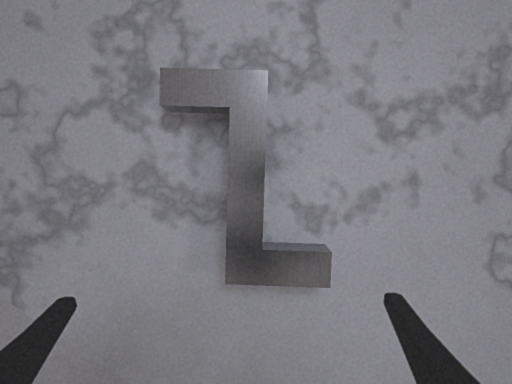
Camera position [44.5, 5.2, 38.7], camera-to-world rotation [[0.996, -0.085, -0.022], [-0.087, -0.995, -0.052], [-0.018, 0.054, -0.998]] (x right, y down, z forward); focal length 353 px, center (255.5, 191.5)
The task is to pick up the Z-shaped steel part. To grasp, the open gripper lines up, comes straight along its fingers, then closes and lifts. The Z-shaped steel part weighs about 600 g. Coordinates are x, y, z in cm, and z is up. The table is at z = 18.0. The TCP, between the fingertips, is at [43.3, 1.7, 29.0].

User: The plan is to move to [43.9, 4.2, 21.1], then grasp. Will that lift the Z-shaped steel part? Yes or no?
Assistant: No
